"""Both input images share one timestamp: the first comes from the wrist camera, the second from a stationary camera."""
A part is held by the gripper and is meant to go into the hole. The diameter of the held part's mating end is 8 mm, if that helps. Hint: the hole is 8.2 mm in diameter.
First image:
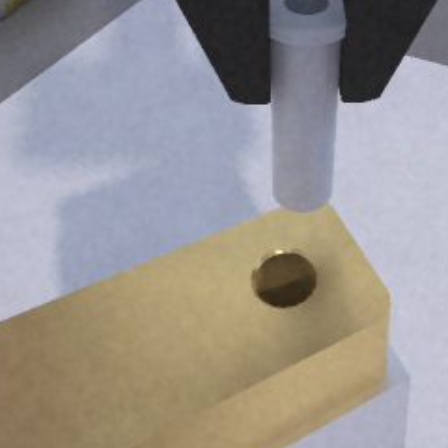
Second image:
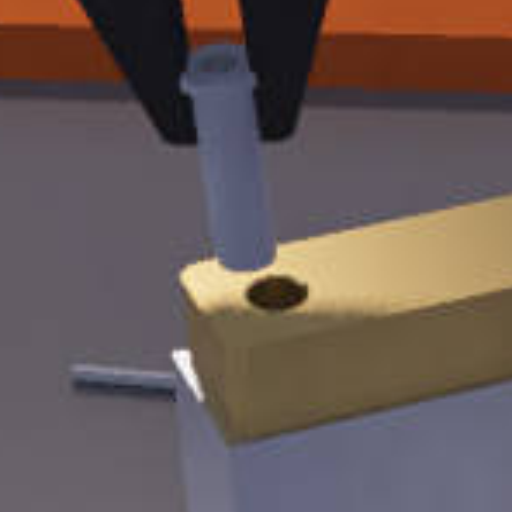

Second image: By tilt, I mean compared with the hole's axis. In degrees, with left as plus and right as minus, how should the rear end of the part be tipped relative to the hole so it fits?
-3°
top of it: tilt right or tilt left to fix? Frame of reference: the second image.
right
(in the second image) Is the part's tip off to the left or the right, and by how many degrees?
The right, 3°
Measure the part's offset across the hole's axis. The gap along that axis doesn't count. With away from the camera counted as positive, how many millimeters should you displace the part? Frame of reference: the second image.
5.8 mm
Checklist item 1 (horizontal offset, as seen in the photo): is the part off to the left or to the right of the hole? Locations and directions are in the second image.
Left
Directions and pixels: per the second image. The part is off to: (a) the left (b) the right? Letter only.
a
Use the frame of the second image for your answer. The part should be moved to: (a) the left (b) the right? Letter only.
b
